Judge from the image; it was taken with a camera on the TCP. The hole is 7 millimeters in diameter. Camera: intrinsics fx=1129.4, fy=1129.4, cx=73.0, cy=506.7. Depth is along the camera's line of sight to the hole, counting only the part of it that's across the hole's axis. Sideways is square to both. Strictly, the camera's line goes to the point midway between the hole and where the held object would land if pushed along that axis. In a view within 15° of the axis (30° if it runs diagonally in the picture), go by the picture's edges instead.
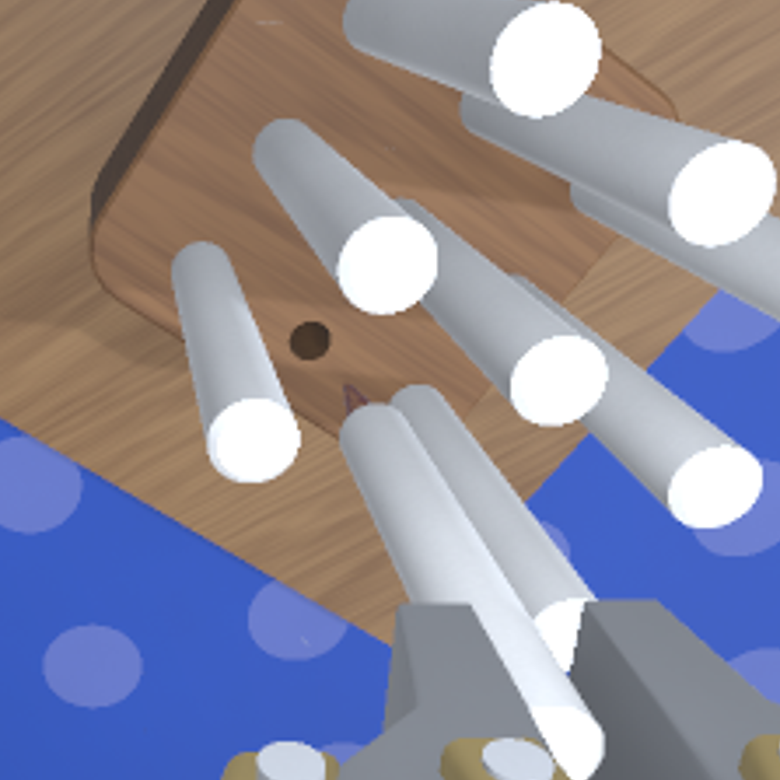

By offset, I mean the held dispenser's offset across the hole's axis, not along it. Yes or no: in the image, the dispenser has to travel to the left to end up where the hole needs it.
Yes

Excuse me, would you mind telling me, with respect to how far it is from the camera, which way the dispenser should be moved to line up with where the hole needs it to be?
Nearer the camera

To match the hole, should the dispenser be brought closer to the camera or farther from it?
Closer
